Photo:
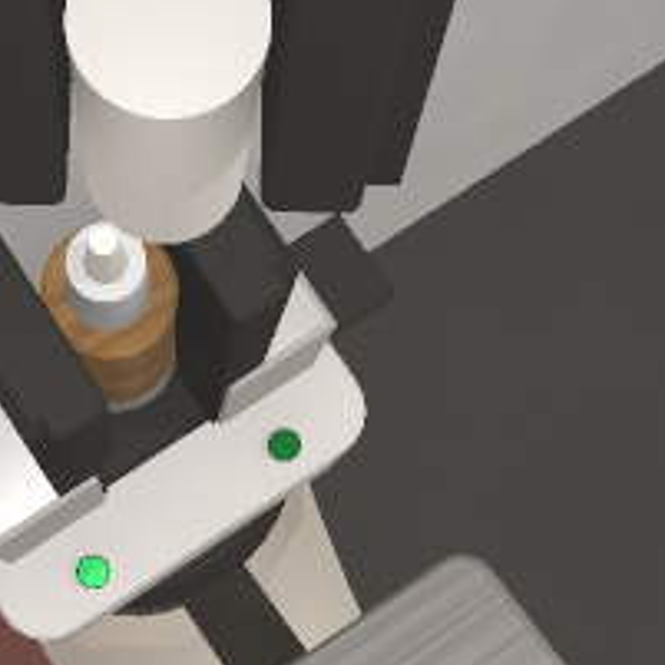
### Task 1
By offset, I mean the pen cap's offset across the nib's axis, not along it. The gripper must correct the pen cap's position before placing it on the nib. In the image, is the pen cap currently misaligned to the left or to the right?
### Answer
To the right

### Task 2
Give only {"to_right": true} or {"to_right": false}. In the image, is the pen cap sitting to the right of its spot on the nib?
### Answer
{"to_right": true}
